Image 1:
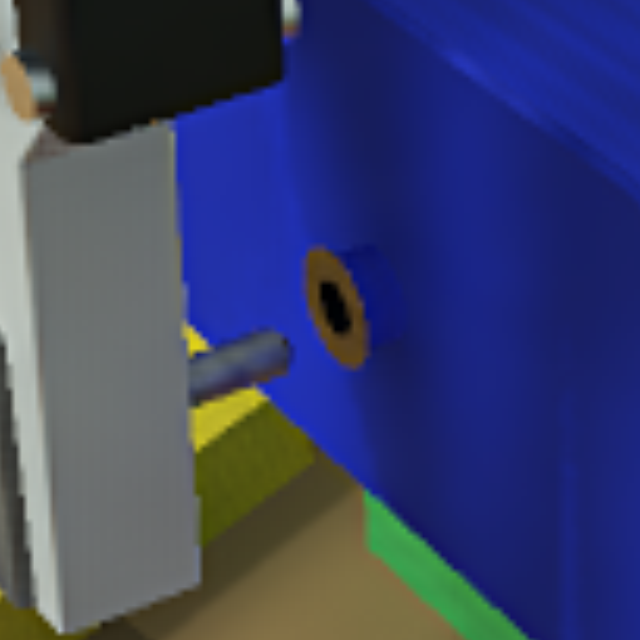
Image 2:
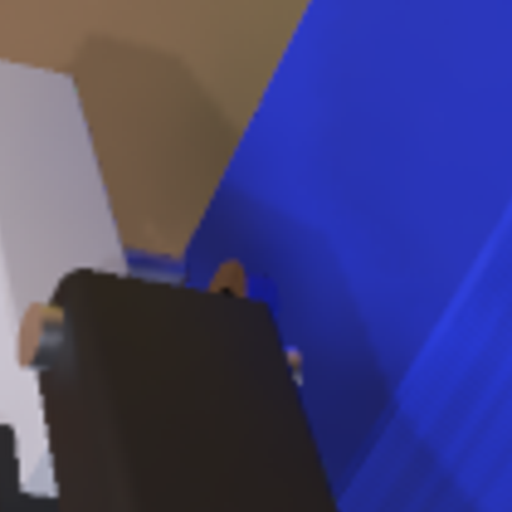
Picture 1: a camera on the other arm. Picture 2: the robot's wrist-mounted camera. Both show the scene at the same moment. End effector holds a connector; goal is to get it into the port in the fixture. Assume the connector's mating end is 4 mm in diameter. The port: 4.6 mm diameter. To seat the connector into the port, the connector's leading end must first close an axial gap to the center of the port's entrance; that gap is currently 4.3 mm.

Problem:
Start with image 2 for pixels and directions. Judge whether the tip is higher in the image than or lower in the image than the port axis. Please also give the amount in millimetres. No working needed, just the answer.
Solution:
higher, 2.3 mm
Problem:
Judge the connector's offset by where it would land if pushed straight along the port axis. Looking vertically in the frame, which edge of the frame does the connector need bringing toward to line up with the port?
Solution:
The bottom edge
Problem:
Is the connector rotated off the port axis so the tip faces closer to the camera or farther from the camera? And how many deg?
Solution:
Hard to tell from this view: probably between 19° closer and 11° farther. A closer look or another angle would help.
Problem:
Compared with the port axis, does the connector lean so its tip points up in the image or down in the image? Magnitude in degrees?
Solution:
Can't tell exactly from this view: probably between 26° up and 4° down. A closer look or another angle would help.
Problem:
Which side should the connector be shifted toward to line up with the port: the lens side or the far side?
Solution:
the lens side
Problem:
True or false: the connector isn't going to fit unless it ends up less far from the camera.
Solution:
True
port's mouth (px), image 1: [335, 308]
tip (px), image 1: [283, 348]
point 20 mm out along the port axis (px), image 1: [105, 388]
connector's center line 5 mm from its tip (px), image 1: [226, 368]
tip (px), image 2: [181, 278]
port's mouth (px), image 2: [223, 310]
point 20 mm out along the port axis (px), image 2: [27, 274]
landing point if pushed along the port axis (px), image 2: [222, 285]
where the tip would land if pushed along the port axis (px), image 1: [331, 331]
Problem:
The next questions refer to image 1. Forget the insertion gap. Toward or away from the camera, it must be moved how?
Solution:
Toward the camera
